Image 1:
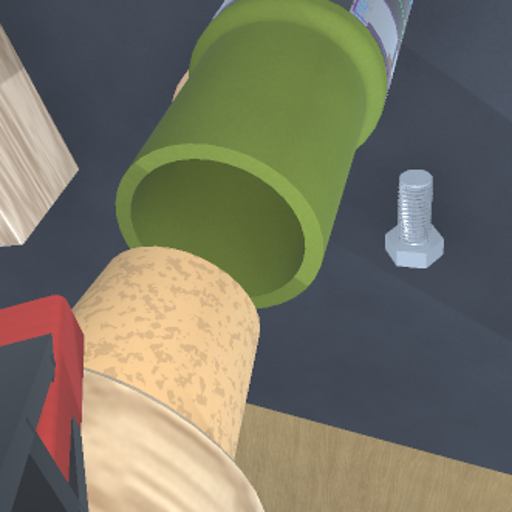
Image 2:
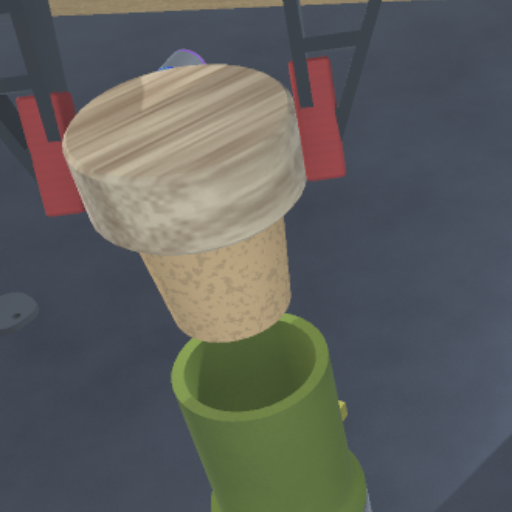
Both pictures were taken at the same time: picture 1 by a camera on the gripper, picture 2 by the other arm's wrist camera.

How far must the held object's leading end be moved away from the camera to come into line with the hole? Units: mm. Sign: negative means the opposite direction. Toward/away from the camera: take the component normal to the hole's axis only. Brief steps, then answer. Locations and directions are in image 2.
Image 2: leading end at [232, 302], hole at [250, 363]
Image 1: leading end at [177, 308], hole at [213, 233]
Let g be the gap along the axis, d the offset away from image 2's camera, and s the offset to the right in image 2
s ≈ 0.0 mm
In image 2 it looks 13.9 mm out along the axis: 0.75 g + 0.67 d = 13.9
In image 1 it looks 13.2 mm out along the axis: 0.71 g - 0.5 d + 0.5 s = 13.2
Solving: g = 18.6 mm, d = 0.0 mm
So: 0.0
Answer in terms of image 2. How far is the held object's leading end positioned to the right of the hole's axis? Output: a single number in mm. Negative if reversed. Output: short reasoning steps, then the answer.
Leading end at [232, 302], hole at [250, 363]
Gap along the axis ≈ 18.7 mm
Pushed straight in, it lands at [250, 363]
Its miss has a component of 0.2 px to the right
Scale that way ≈ 4.27 px/mm
Offset = 0.2 / 4.27 = 0.0 mm
So: 0.0
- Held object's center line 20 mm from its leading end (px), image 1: [129, 411]
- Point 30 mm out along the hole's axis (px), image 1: [151, 363]
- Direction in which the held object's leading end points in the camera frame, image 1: [0.41, -0.63, 0.67]
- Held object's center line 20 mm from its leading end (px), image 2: [210, 227]
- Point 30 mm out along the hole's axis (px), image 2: [220, 261]
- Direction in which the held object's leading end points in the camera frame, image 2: [0.08, 0.69, 0.72]
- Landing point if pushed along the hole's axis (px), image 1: [213, 233]
